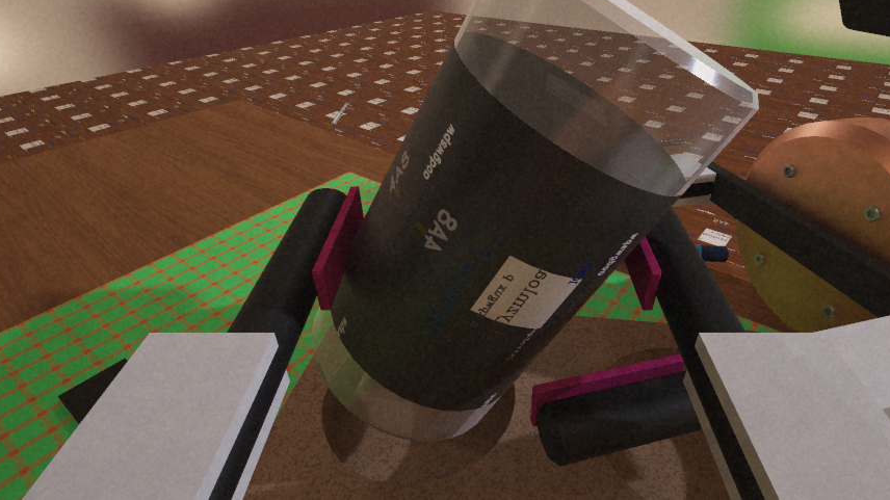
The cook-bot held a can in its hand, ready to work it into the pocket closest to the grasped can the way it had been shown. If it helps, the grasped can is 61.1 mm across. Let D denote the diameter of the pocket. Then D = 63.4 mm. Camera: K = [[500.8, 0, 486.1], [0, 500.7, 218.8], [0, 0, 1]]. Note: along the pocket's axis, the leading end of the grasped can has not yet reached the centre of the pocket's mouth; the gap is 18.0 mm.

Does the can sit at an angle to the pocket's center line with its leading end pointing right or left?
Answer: left
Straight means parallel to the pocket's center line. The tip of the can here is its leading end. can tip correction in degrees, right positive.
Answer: 29
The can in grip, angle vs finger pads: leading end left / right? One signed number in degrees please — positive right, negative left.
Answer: -29
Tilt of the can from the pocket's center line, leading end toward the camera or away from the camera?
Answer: away
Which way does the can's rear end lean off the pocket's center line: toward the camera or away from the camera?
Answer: toward
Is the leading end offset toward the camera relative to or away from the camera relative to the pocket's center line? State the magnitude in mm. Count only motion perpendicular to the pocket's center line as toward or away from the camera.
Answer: 1.4 mm away
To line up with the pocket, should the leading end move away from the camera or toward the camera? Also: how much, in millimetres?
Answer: 1.4 mm toward
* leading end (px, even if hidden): (407, 351)
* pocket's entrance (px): (420, 392)
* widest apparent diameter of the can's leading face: 182 px
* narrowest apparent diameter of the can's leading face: 138 px
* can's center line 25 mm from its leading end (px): (442, 300)
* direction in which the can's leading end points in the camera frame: [-0.49, 0.73, 0.48]
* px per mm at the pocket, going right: 3.1
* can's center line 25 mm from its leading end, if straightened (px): (398, 289)
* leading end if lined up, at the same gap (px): (415, 353)
